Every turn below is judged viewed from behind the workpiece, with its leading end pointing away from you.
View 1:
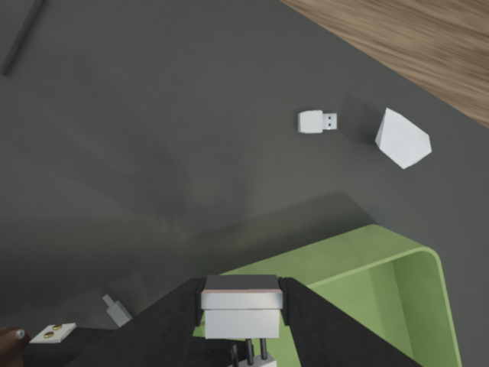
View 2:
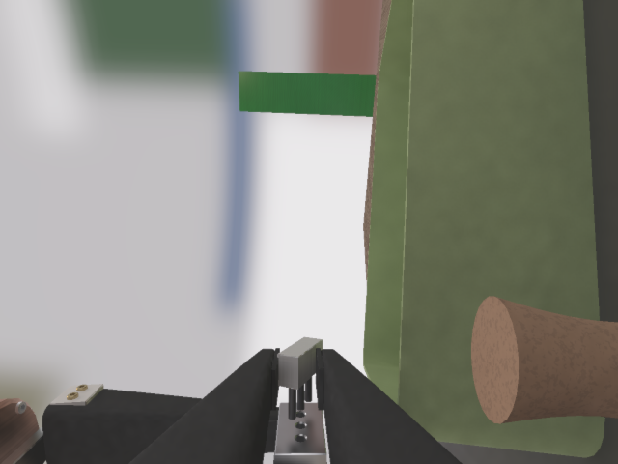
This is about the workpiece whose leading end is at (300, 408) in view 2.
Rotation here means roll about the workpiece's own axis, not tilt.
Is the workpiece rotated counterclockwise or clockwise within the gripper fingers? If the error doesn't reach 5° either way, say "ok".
clockwise
